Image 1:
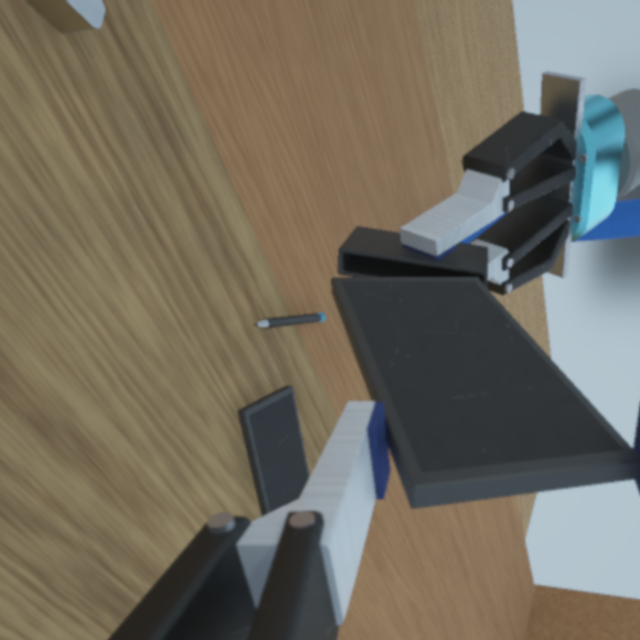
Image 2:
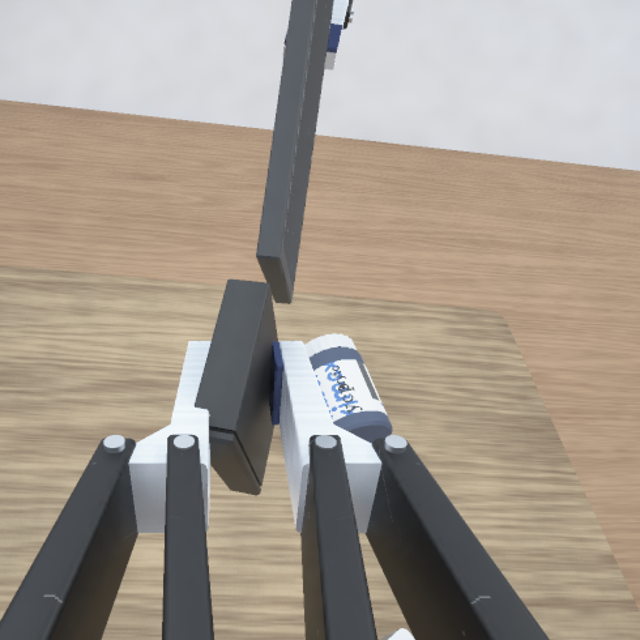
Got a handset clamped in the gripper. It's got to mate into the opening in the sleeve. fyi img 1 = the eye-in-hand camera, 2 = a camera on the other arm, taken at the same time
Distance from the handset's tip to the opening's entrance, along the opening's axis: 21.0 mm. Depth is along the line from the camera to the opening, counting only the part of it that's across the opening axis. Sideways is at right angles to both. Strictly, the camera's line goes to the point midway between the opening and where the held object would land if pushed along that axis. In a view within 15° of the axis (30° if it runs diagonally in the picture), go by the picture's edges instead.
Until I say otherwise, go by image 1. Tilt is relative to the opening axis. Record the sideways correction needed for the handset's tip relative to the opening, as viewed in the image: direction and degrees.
Right, 19°
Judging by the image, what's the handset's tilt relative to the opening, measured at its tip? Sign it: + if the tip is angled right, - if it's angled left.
-19°
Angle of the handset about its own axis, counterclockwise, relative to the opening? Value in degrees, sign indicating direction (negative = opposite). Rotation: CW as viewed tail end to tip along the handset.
3
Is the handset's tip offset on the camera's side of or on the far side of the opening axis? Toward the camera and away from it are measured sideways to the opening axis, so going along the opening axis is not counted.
Camera's side
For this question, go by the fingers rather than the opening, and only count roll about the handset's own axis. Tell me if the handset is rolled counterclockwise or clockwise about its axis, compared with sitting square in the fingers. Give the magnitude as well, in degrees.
Clockwise, 8°
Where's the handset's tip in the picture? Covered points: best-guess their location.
(407, 285)
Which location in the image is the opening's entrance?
(413, 273)
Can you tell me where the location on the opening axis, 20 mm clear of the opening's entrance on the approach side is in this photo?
(408, 287)
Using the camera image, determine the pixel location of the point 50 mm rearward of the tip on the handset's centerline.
(439, 335)
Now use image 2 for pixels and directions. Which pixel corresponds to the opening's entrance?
(260, 338)
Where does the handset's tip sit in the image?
(276, 285)
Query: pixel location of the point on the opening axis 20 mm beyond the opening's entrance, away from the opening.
(272, 286)
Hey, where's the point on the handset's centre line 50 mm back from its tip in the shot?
(296, 141)
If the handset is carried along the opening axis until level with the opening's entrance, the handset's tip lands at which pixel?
(264, 339)
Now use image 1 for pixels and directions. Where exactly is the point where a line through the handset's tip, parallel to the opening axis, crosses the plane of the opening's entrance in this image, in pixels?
(412, 270)
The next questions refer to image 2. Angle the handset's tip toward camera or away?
toward
